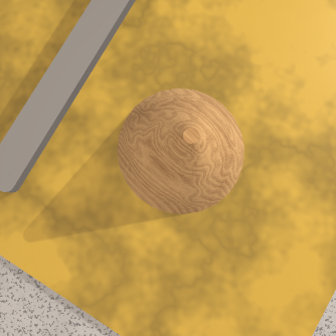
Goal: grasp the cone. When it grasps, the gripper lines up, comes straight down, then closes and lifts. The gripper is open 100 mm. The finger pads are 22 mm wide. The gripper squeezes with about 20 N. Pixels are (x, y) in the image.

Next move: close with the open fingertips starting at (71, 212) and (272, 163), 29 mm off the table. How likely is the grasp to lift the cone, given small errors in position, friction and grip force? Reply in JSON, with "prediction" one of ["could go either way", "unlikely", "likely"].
{"prediction": "unlikely"}
